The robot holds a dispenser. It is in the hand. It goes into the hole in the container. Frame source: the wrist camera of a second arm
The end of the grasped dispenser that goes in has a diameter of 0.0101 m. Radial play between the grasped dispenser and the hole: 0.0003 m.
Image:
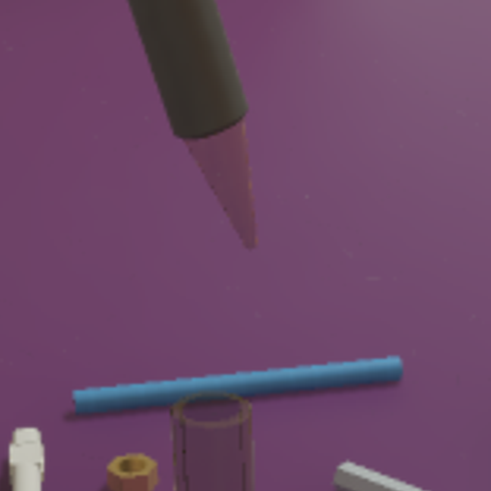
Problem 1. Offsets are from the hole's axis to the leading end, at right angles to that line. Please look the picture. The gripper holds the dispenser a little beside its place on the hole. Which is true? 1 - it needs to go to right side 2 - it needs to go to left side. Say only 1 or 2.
2
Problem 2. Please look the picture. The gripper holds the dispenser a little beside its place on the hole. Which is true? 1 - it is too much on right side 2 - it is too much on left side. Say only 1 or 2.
1
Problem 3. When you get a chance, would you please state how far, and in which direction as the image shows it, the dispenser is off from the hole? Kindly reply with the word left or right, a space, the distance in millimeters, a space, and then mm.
right 8 mm
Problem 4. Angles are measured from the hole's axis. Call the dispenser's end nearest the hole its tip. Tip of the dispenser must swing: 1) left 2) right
1
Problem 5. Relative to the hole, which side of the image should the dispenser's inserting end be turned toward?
Left
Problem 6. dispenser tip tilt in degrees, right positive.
16
